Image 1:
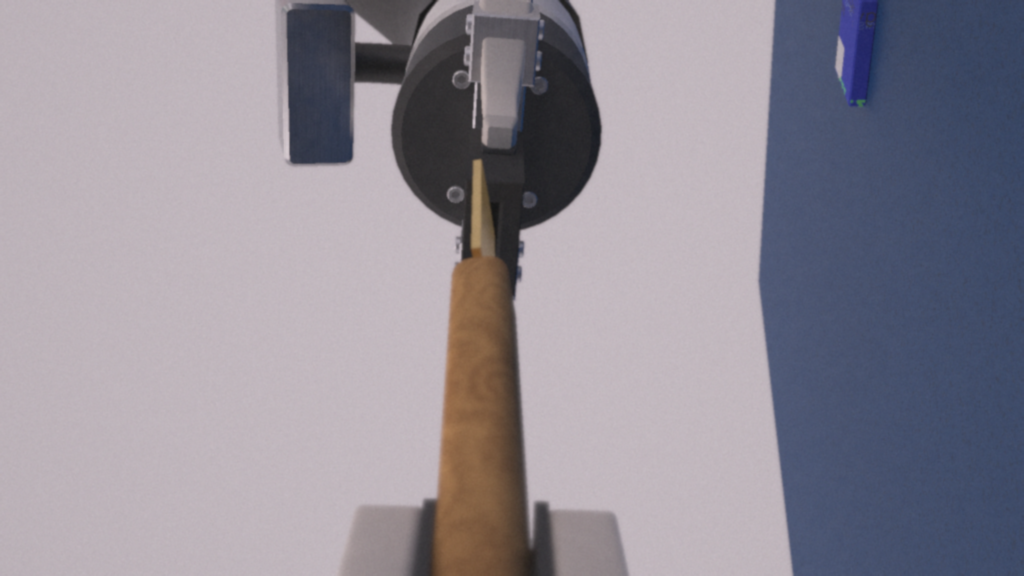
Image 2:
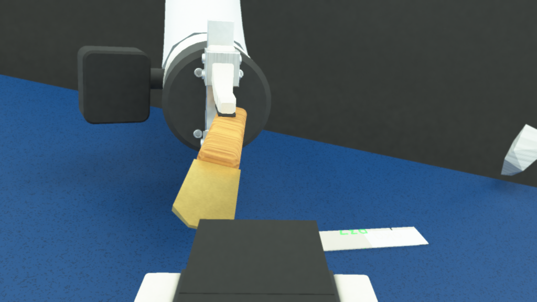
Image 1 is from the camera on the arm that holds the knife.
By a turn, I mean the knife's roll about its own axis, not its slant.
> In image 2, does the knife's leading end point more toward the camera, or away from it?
toward
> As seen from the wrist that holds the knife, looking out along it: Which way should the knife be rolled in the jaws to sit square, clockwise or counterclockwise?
clockwise
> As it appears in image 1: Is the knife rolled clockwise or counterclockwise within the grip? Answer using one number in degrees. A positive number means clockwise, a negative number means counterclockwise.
-11
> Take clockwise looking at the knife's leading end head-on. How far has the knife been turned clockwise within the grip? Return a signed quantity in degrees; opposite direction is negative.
11
